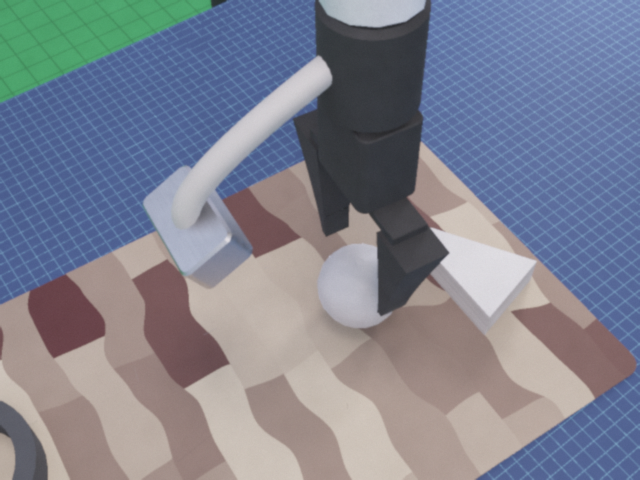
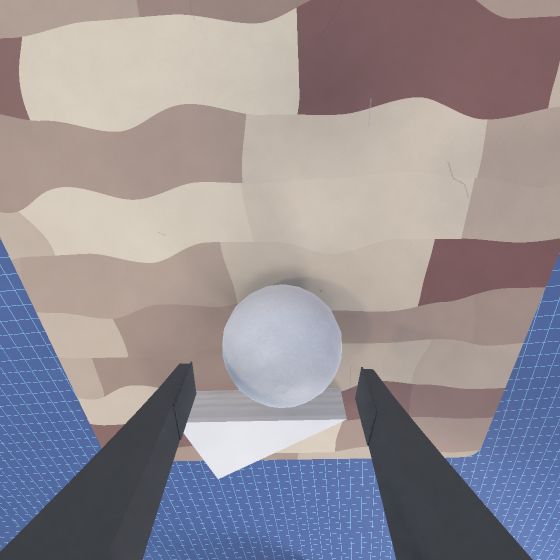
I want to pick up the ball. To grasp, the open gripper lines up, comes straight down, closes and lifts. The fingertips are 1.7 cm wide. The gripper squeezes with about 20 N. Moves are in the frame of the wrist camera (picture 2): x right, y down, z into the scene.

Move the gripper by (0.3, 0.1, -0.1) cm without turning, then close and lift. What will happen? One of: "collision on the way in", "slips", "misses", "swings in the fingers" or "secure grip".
slips

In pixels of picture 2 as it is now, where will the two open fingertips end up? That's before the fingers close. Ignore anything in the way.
(200, 381) and (366, 386)

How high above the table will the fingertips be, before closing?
5.1 cm

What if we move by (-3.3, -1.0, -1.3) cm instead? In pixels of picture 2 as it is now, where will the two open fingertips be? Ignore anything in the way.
(91, 360) and (275, 366)

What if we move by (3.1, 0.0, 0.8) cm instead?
(272, 372) and (426, 376)

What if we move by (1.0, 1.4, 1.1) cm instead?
(224, 402) and (374, 407)

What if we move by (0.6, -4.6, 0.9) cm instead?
(213, 263) and (365, 268)

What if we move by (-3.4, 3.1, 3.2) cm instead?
(145, 419) and (274, 423)

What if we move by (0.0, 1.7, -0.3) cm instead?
(192, 425) and (360, 430)

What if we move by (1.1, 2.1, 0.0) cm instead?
(222, 429) and (386, 435)
